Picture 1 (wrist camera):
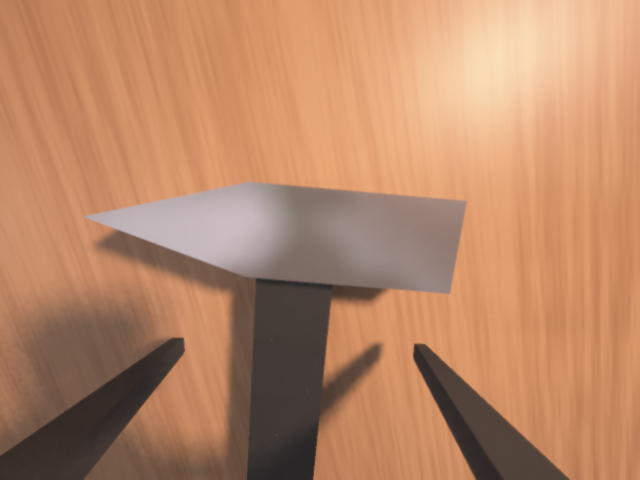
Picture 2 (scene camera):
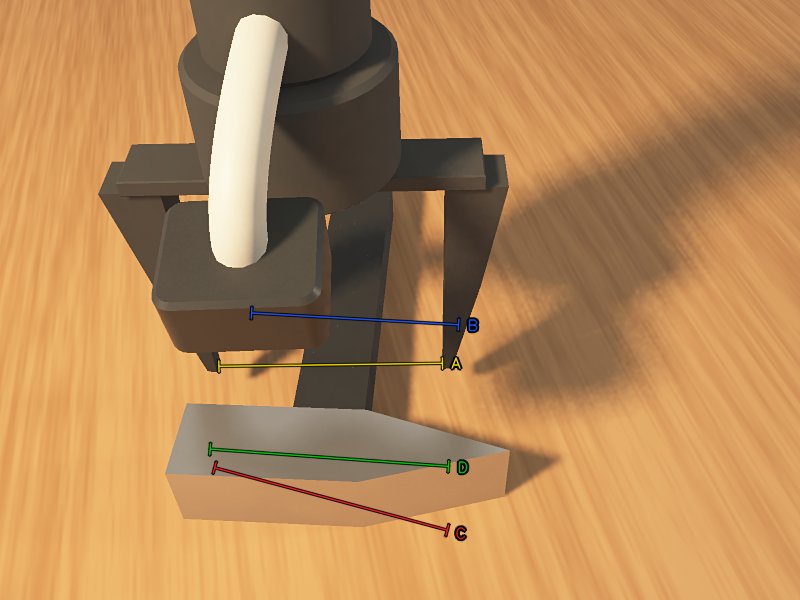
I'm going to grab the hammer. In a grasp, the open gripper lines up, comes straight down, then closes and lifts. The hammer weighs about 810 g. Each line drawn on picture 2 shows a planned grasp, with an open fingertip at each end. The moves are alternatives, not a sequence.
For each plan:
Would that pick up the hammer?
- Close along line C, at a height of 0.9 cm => No
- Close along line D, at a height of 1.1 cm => No
